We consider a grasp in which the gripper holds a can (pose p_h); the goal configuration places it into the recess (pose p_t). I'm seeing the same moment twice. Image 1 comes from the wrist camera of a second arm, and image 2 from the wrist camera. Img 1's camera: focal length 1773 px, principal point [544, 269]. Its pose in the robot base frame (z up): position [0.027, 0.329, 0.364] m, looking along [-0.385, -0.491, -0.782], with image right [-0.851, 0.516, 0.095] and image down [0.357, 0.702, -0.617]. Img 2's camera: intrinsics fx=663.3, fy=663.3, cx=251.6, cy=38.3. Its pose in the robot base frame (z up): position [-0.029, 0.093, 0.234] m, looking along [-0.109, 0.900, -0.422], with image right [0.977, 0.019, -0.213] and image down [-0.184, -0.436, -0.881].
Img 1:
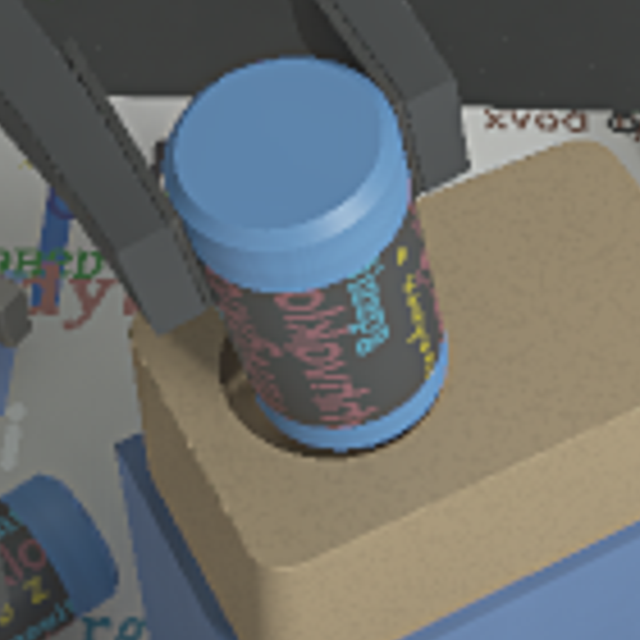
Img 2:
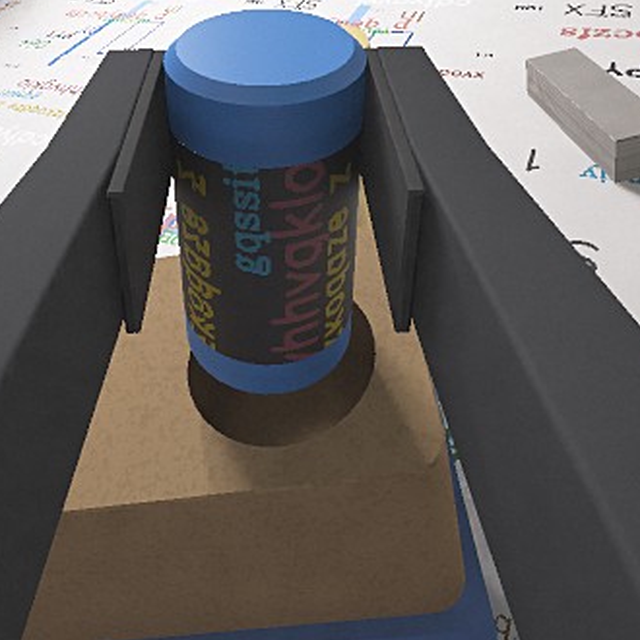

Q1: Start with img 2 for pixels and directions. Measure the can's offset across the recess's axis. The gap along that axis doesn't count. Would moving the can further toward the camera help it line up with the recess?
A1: Yes
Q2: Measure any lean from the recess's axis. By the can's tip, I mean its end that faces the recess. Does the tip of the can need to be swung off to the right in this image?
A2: Yes.
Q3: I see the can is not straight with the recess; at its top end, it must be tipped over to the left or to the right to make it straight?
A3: It must be tipped to the left.
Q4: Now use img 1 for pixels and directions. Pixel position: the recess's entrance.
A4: [332, 363]
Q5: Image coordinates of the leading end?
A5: [351, 366]
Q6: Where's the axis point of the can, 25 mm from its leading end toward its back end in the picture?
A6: [325, 285]
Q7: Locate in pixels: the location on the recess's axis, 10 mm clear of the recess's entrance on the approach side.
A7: [332, 327]
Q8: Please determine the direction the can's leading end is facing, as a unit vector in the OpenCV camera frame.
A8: [0.06, 0.53, 0.85]
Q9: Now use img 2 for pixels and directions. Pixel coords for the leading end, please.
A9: [268, 327]
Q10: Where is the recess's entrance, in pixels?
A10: [279, 352]
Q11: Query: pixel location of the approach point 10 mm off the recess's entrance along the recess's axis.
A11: [269, 315]
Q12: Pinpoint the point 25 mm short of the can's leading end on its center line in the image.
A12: [267, 226]
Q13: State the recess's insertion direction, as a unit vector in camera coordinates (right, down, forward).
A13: [0.21, 0.88, 0.42]
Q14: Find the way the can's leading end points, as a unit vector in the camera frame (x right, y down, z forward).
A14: [0.02, 0.91, 0.42]
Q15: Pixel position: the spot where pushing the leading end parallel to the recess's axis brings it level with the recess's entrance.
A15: [271, 337]
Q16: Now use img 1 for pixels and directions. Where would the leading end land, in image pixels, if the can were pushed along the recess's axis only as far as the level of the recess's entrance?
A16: [351, 376]
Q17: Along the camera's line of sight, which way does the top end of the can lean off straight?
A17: Toward the camera
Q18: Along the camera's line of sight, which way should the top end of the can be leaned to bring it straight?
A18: Away from the camera
